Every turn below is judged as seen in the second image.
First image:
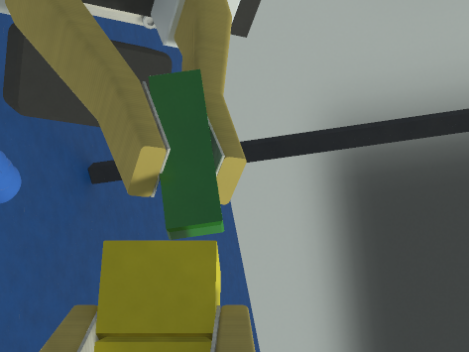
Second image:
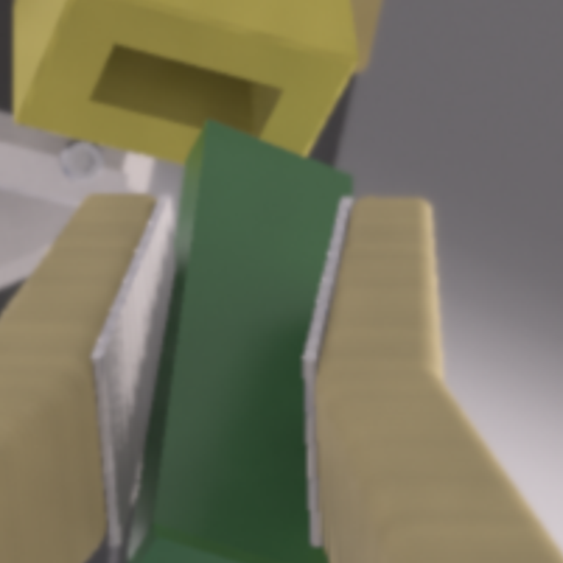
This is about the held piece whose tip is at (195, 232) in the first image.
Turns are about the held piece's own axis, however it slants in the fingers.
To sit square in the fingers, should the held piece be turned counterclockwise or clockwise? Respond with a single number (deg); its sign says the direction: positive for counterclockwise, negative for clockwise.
28
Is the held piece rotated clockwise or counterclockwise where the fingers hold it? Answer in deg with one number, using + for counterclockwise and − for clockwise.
-28
